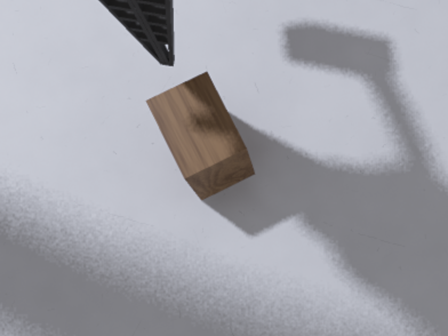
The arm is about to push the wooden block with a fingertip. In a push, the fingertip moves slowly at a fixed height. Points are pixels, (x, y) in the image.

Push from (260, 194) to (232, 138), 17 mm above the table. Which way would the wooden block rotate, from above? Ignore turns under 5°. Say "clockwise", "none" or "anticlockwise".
anticlockwise
